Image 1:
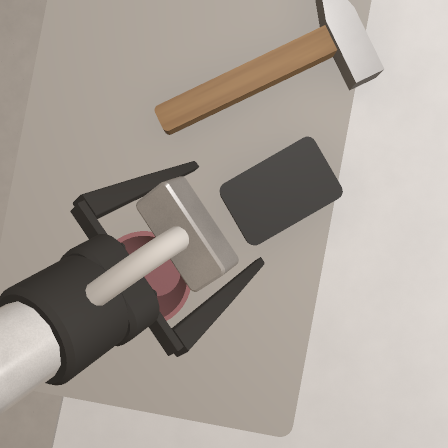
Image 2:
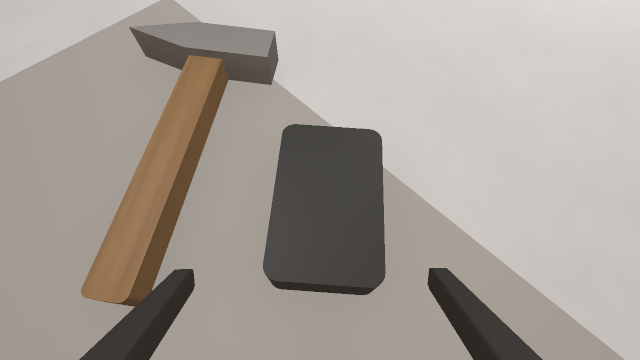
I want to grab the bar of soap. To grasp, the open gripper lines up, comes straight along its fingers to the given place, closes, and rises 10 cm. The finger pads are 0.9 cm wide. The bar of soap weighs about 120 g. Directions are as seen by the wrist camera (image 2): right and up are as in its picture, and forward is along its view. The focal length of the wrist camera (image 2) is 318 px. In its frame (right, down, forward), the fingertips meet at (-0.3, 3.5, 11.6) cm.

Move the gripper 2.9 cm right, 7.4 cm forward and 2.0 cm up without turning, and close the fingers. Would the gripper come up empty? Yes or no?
Yes
